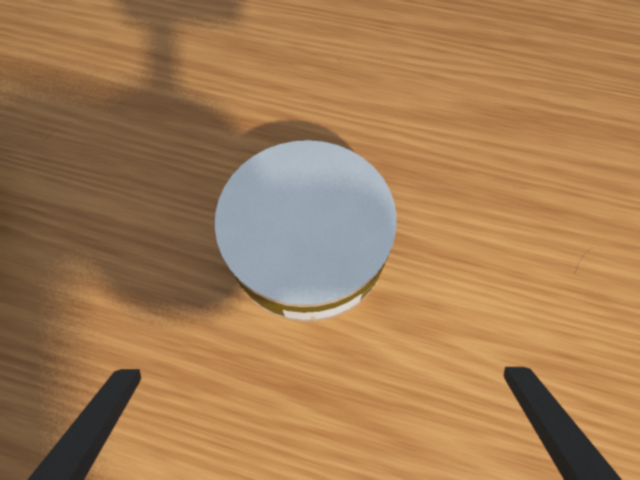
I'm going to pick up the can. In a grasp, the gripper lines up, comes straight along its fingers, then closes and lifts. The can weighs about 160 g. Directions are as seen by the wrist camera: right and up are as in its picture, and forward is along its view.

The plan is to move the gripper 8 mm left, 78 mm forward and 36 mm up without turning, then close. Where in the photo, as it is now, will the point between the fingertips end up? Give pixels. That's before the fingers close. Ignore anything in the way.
(304, 244)

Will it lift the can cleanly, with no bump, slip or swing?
Yes.
